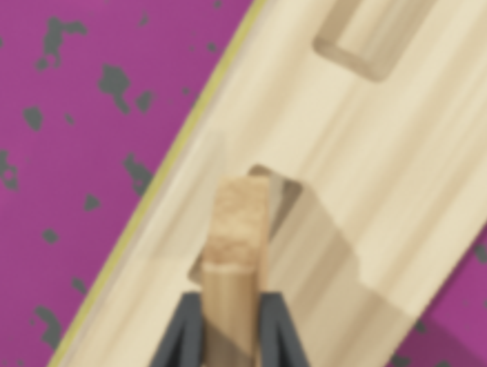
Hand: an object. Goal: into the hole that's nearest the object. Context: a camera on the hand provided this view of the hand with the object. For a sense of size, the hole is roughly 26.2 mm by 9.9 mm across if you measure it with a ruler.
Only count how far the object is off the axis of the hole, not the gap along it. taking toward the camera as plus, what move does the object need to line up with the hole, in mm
-7 mm

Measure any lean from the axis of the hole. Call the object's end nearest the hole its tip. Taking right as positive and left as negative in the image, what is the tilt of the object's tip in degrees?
4°

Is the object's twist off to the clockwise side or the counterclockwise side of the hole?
counterclockwise

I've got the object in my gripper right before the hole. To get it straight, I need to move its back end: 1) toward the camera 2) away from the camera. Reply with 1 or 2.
1
